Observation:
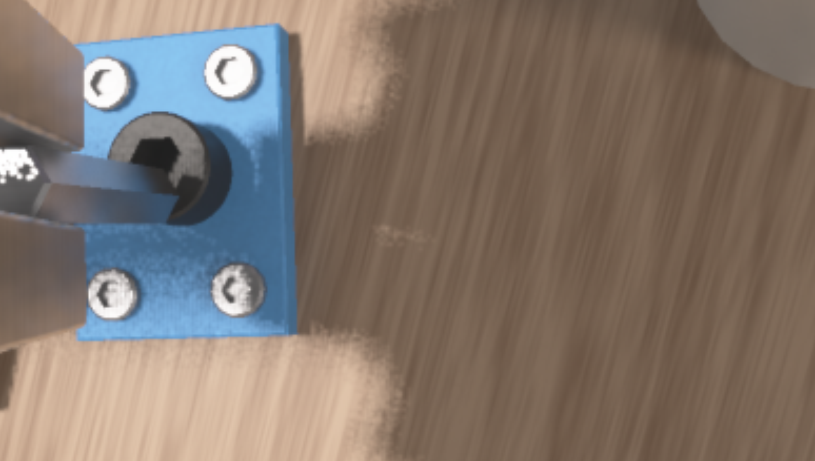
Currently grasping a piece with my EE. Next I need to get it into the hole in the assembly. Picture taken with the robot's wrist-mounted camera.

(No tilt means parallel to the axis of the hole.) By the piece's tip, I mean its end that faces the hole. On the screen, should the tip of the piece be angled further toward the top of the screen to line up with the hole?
No
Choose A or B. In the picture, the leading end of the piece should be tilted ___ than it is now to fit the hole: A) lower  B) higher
A
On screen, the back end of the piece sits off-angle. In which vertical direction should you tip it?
Up
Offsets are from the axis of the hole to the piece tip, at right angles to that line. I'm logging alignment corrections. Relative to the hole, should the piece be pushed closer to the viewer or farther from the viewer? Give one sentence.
It should be pushed farther from the viewer.
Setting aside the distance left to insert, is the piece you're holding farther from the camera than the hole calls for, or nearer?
Nearer
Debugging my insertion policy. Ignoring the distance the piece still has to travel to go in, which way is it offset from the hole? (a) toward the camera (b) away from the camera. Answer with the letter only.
a
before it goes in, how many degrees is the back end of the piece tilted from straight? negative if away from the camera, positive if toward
+5°
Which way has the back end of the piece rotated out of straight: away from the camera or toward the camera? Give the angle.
Toward the camera, 5°
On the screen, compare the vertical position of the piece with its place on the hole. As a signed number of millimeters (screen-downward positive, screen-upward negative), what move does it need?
-3.4 mm
